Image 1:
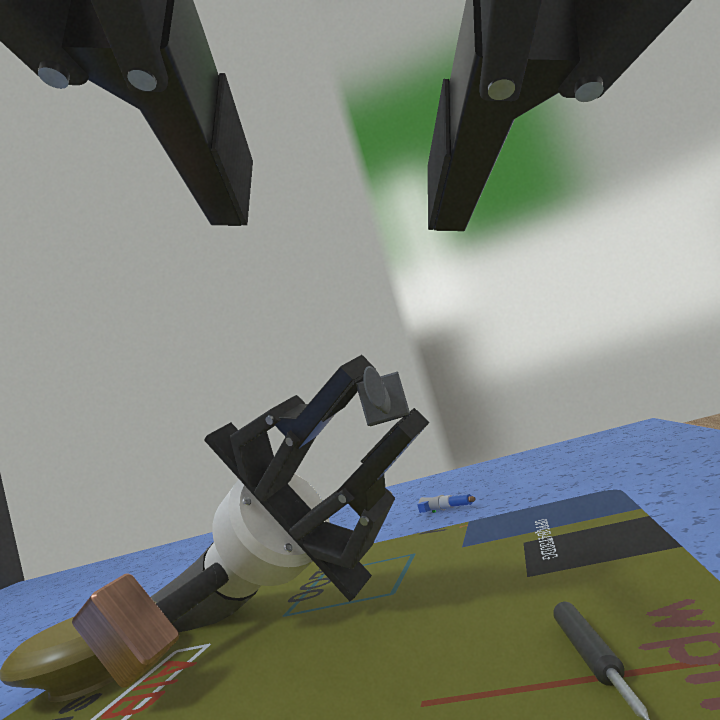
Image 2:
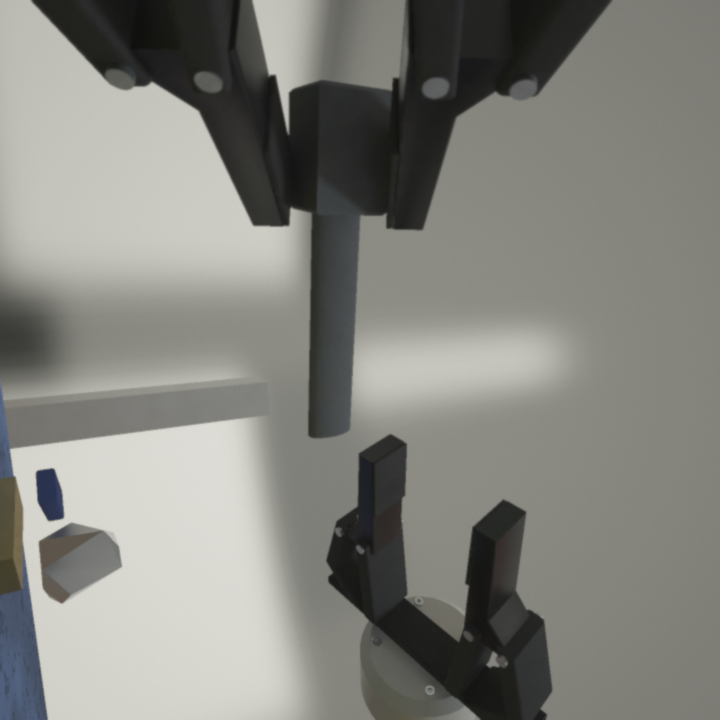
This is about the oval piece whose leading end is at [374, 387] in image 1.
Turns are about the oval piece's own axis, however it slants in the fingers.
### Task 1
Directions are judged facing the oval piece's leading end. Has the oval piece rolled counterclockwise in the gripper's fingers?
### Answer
No
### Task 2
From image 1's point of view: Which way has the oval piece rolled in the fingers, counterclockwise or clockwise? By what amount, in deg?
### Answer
29 deg clockwise
